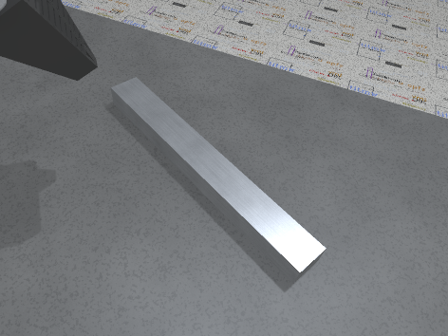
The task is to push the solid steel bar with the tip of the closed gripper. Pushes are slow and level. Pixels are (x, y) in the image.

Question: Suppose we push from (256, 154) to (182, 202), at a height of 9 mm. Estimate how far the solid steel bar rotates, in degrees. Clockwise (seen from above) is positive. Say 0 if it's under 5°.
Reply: 30
